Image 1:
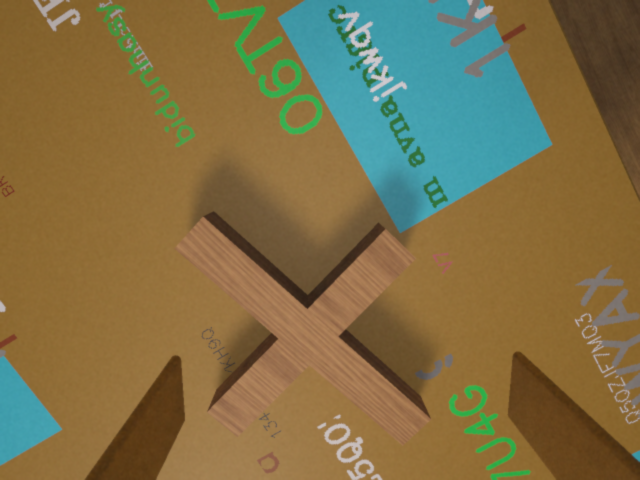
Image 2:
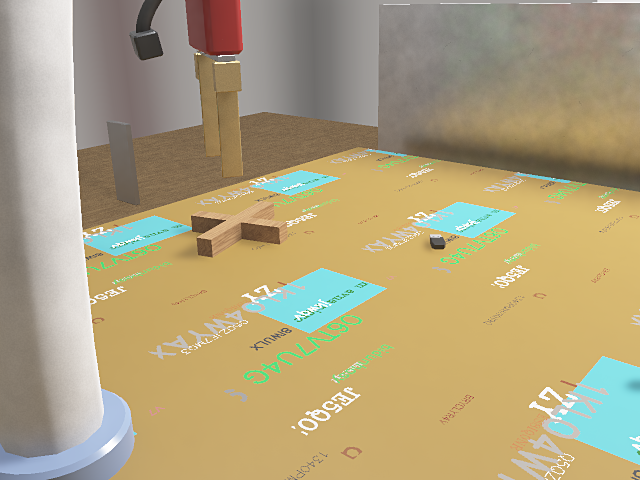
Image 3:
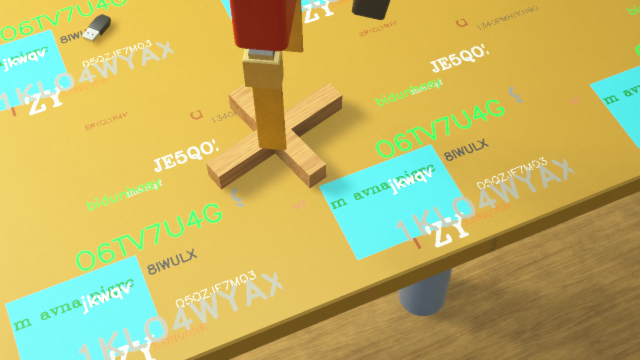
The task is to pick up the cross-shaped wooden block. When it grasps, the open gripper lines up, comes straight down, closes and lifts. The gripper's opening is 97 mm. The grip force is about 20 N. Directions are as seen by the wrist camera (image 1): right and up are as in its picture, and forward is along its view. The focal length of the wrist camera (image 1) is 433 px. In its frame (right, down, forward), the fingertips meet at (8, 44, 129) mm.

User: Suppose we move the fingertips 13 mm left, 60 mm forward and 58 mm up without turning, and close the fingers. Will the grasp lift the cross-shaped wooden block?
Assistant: No

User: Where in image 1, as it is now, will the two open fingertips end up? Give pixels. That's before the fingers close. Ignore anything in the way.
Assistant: (196, 207) and (418, 206)

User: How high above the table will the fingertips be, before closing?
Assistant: 9 mm

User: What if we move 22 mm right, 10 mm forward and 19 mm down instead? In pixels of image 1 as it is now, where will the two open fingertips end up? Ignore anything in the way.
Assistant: (261, 438) and (563, 434)

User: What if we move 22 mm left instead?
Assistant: (108, 388) and (434, 384)

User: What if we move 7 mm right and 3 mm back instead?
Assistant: (203, 392) and (537, 388)

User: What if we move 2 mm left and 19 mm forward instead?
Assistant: (194, 370) and (478, 367)
